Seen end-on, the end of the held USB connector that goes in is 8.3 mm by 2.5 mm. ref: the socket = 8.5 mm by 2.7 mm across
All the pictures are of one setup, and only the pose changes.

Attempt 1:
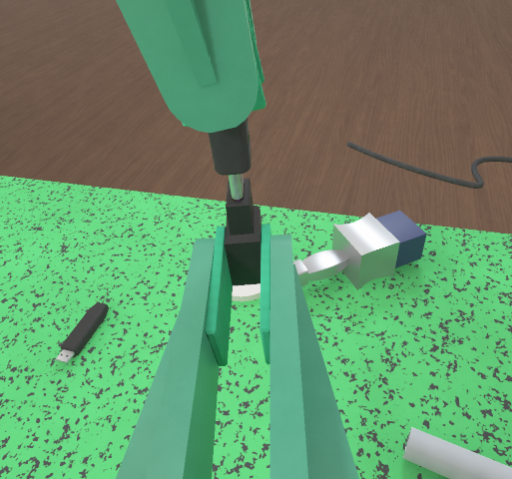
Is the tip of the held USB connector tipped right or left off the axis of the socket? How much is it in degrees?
0°

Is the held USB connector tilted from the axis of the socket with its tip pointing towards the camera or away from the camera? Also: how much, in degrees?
0°

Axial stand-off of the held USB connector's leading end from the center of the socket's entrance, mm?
0 mm

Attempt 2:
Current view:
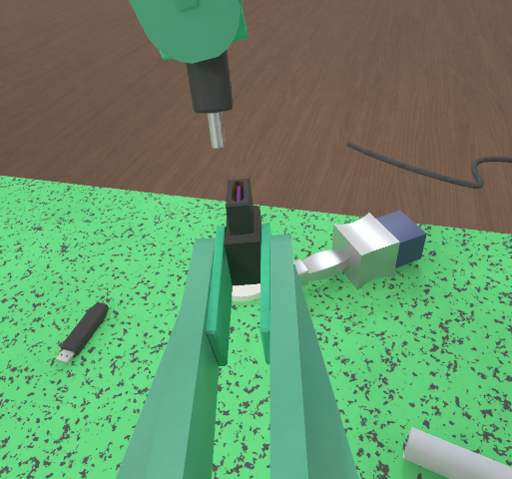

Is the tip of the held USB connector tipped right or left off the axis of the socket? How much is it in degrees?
Left, 2°

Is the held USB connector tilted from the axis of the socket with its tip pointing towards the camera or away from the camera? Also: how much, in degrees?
Towards, 15°

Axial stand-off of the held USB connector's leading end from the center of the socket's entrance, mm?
12 mm

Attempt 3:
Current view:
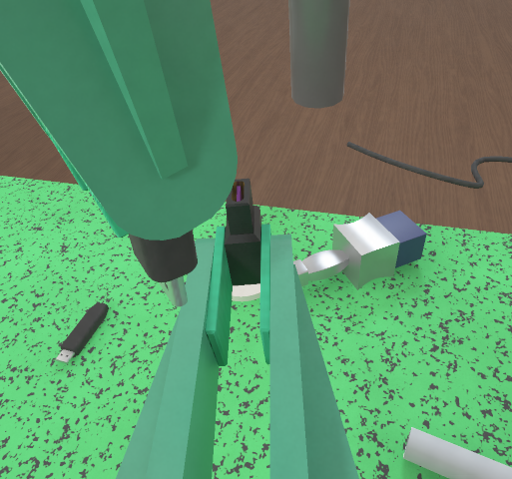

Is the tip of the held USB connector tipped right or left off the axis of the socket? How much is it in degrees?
Left, 4°

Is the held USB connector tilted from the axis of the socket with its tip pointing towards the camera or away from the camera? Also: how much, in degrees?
Towards, 1°

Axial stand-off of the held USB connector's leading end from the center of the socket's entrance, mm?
1 mm

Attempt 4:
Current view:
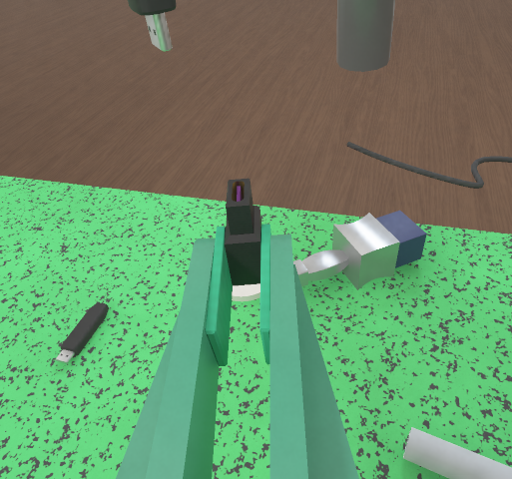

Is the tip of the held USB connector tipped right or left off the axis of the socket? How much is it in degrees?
Right, 1°

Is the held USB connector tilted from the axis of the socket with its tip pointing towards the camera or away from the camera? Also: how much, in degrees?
Away, 1°

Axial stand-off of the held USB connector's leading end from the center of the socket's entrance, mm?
28 mm
